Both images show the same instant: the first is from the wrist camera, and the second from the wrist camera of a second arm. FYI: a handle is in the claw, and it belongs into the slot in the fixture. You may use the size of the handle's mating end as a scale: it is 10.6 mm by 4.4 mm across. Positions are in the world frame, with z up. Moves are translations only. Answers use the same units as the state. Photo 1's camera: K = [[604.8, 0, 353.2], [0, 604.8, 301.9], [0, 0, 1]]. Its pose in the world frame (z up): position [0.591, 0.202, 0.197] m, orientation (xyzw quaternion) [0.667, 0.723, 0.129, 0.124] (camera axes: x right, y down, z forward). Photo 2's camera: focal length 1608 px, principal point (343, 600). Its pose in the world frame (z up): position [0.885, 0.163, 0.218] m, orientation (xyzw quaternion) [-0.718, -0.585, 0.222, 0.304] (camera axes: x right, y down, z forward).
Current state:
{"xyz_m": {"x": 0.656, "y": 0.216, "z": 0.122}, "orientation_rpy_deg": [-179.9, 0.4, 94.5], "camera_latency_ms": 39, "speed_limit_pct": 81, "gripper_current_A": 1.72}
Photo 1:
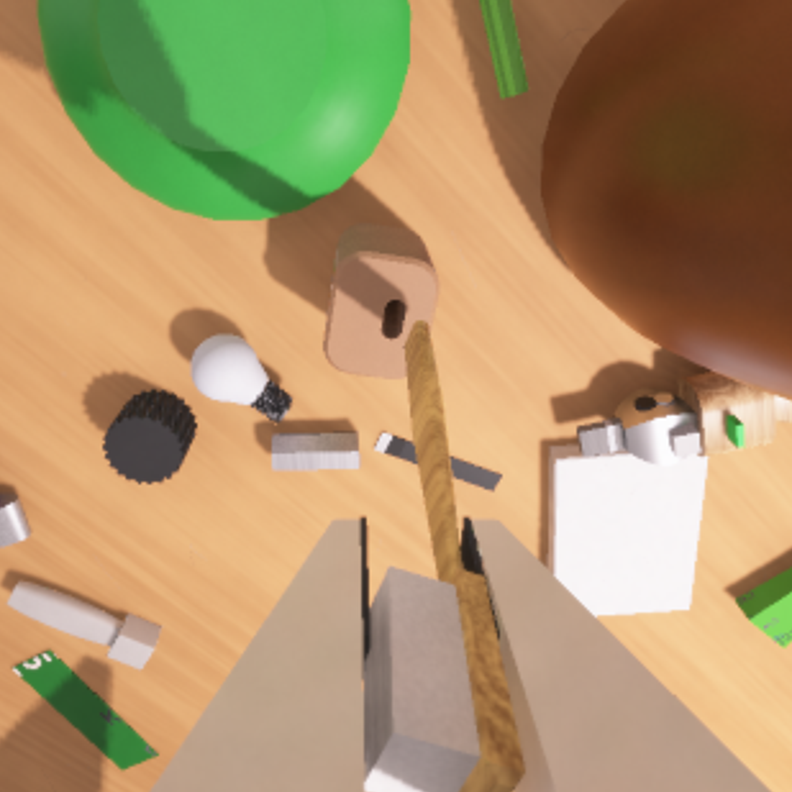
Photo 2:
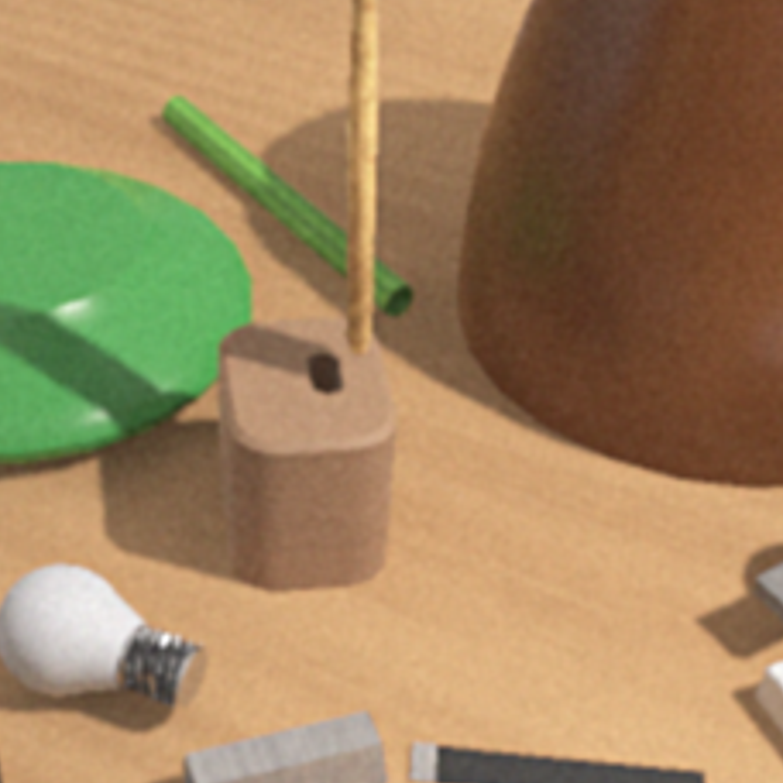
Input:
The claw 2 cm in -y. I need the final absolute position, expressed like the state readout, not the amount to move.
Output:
{"x": 0.656, "y": 0.196, "z": 0.122}
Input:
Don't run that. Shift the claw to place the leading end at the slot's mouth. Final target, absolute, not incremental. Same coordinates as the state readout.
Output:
{"x": 0.655, "y": 0.210, "z": 0.116}
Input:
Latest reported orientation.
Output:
[-179.9, 0.4, 94.5]
